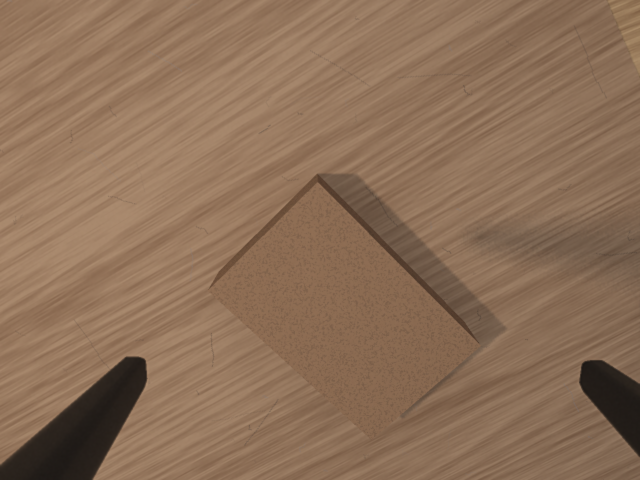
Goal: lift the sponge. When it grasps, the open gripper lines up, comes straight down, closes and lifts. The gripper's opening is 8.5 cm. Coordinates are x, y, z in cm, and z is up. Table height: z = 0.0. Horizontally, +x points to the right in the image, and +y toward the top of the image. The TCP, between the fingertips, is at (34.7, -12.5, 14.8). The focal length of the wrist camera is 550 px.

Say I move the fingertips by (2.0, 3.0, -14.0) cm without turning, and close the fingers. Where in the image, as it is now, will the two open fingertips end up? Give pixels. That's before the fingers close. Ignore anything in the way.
(285, 153) and (482, 155)

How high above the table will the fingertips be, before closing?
0.8 cm

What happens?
The fingers miss it, and close on air.
